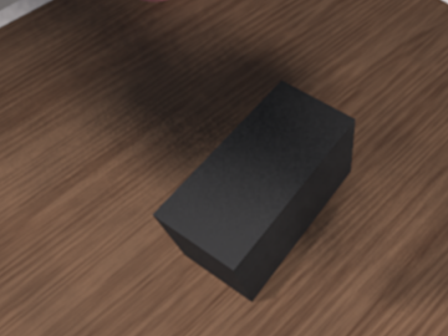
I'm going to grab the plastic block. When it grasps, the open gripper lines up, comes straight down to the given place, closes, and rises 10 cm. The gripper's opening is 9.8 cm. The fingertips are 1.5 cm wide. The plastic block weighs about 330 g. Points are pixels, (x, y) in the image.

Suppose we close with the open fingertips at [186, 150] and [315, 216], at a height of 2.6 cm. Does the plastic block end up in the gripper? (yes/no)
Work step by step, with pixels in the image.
Way in: clear.
The fingers overlap it by 3.3 cm from their tips.
Width at the pads: 5.4 cm
Once gripped, the pads press on it head-on.
Weight: about 330 g
Center of mass: [266, 189], 0.1 cm horizontally from the middle of where it's gripped
The pads can hold that.
Answer: yes
